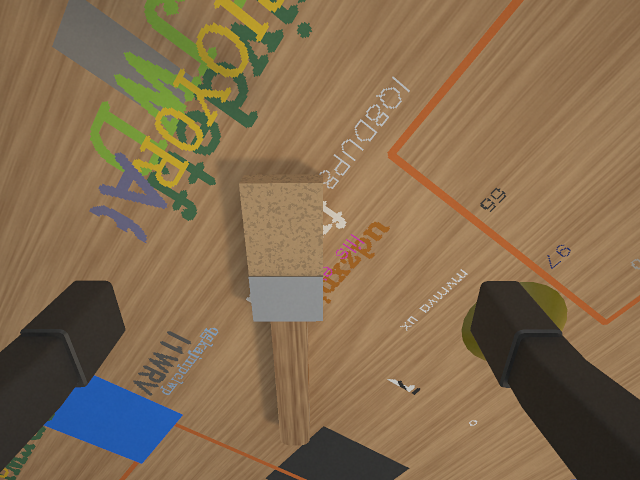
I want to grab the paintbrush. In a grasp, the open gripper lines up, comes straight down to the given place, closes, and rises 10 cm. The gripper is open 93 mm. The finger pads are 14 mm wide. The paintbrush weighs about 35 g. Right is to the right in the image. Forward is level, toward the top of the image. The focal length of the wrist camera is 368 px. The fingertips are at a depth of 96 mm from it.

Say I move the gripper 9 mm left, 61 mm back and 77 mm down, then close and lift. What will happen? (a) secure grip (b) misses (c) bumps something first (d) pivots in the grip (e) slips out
a
